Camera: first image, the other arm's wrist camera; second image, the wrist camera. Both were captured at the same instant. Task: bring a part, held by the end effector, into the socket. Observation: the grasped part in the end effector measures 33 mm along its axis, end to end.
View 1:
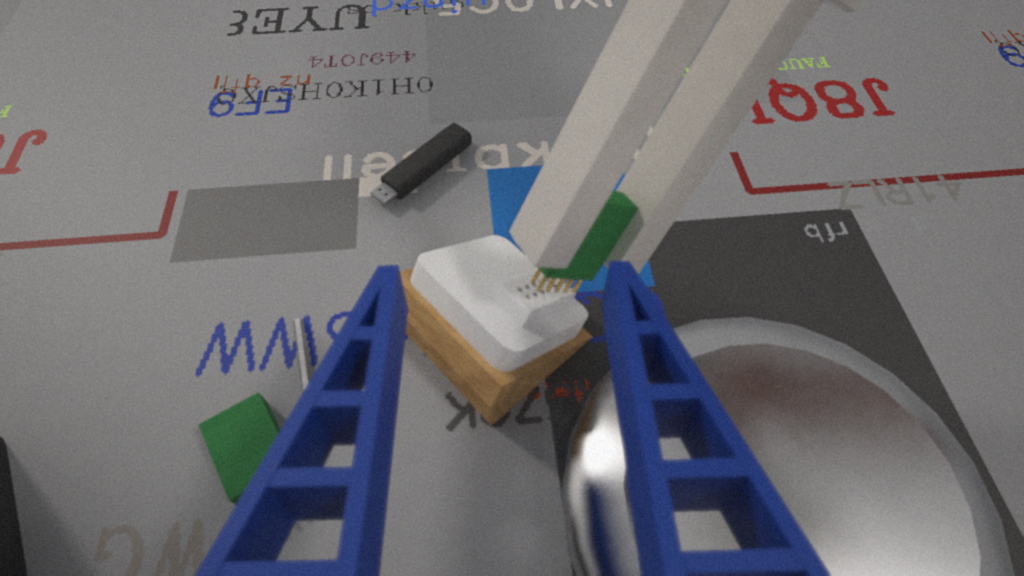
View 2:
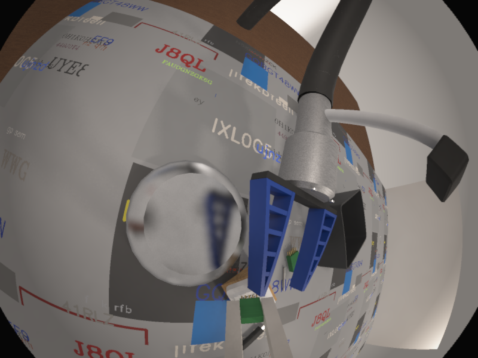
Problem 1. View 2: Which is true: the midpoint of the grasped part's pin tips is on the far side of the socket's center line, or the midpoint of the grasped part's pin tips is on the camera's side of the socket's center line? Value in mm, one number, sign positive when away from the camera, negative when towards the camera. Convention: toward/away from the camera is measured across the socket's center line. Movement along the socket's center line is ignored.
-5.8

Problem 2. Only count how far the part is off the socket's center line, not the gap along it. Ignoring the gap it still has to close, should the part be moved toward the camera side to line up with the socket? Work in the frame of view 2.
No

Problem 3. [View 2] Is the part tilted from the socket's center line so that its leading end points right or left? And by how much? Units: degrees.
Right, 5°

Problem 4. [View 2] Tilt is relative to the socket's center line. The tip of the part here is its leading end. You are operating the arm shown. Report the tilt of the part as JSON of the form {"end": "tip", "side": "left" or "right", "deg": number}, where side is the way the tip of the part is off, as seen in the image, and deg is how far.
{"end": "tip", "side": "right", "deg": 5}

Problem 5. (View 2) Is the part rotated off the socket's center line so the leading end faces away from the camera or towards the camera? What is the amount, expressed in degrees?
Towards, 1°

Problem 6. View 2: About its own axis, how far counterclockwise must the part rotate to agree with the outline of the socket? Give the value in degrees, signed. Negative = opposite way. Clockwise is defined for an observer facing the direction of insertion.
19

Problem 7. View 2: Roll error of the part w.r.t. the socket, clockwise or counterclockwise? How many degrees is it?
Clockwise, 19°
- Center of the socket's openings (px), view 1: (538, 287)
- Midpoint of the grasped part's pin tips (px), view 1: (553, 287)
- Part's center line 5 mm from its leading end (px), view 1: (560, 274)
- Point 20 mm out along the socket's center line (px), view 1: (565, 236)
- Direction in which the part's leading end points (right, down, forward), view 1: [-0.42, 0.76, 0.49]
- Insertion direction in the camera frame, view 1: [-0.37, 0.75, 0.56]
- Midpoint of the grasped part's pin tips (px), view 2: (249, 296)
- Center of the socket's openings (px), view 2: (247, 297)
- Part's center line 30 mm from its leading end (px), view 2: (252, 318)
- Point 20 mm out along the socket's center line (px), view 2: (250, 310)
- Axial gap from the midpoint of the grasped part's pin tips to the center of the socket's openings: 5.5 mm
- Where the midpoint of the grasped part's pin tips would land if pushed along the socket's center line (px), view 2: (248, 293)
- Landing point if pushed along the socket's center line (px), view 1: (545, 301)
